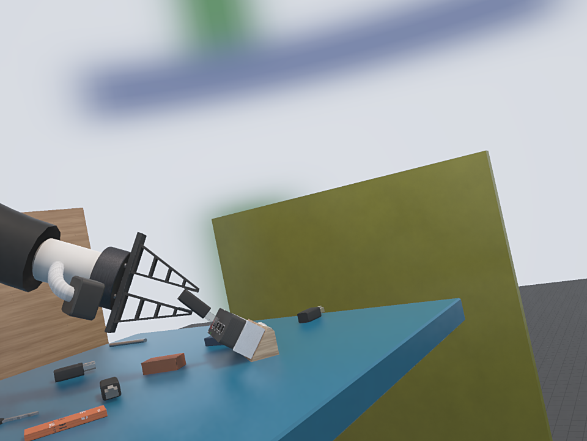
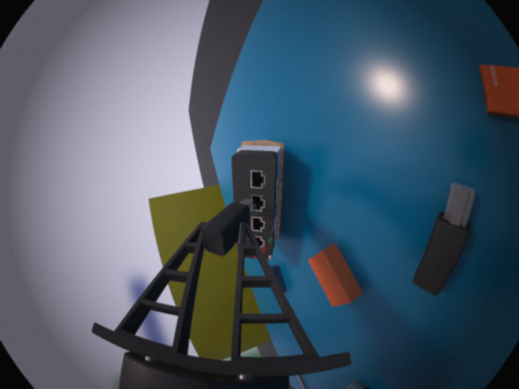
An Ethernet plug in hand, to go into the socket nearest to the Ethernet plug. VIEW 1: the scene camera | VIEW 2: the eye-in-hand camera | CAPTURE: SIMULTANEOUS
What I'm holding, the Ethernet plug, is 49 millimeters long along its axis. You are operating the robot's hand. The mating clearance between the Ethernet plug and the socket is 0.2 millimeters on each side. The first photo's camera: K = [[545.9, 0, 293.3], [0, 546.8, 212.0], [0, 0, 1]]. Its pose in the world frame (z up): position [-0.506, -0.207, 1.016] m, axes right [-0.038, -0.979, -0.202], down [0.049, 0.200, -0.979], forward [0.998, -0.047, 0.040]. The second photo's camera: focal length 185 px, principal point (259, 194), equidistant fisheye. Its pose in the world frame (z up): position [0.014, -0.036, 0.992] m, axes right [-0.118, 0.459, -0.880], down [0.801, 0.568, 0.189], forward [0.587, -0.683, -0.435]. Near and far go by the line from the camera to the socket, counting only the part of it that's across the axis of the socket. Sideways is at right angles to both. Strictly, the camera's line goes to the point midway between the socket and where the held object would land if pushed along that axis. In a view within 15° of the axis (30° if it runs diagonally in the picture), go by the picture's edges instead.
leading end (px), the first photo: (217, 321)
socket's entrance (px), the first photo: (219, 326)
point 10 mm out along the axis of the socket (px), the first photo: (211, 322)
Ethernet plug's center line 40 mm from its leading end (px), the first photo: (188, 299)
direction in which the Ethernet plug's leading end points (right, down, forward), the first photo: [0.76, 0.63, 0.17]
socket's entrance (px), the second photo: (256, 203)
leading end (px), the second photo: (249, 205)
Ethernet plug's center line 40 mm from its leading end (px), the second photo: (221, 234)
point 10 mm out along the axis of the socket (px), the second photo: (253, 209)
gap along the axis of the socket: 5.5 mm
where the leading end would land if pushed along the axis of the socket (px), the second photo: (251, 202)
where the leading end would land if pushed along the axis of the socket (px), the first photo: (221, 323)
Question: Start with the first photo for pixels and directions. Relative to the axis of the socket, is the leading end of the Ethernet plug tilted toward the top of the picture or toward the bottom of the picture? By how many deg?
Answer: down, 11 degrees
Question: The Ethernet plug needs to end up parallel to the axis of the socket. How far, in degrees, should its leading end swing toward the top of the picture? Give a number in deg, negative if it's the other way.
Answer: 11
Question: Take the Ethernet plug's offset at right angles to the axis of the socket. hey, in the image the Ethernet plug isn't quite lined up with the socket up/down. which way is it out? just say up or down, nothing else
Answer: up
